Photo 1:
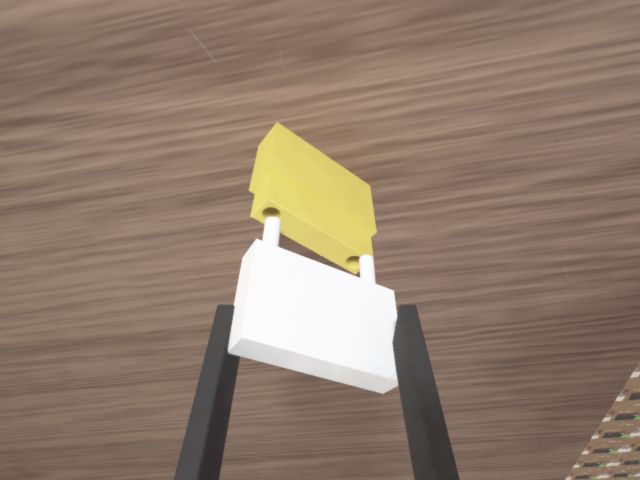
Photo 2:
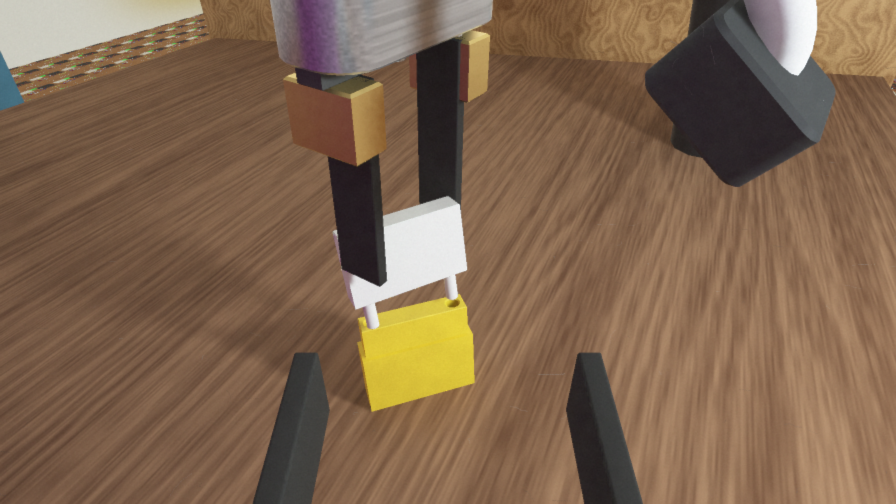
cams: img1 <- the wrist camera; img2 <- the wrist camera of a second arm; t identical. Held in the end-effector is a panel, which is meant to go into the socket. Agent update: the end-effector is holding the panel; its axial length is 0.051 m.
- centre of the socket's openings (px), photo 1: (315, 239)
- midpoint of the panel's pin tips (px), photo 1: (321, 240)
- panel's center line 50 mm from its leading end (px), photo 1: (320, 365)
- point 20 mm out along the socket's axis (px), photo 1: (314, 278)
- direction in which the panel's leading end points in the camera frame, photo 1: [0.02, -0.74, 0.68]
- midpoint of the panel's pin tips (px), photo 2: (413, 311)
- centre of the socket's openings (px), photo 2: (412, 312)
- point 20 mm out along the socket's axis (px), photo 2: (408, 279)
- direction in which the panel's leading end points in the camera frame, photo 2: [0.11, 0.86, 0.50]
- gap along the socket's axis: 3.8 mm
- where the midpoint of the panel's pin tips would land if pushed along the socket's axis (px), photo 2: (414, 317)
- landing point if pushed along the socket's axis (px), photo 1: (321, 234)
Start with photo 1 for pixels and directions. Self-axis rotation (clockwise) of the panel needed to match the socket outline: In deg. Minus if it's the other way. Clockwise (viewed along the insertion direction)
7.6
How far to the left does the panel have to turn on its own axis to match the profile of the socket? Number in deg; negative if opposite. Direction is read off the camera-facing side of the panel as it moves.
-7.6
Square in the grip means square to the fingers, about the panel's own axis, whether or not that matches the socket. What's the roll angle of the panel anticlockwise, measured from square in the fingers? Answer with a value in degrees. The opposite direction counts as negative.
-30.2
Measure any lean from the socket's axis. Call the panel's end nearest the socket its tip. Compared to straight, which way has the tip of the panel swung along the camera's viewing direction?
Toward the camera
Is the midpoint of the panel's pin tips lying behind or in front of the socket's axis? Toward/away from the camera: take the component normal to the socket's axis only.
in front
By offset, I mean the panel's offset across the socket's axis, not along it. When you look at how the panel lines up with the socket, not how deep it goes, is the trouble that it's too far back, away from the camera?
No
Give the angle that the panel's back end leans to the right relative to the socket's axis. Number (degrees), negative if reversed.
-0.5
